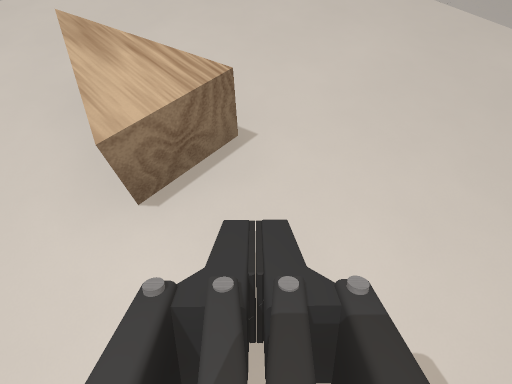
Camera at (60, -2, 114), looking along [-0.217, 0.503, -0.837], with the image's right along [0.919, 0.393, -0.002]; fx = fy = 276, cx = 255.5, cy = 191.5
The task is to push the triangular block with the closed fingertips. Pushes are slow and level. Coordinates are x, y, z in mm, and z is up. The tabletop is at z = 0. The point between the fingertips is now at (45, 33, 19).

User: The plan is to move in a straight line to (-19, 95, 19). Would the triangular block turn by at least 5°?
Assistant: Yes.

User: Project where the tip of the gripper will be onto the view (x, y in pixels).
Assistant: (190, 99)

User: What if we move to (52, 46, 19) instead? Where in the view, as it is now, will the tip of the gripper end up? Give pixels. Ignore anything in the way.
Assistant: (287, 224)
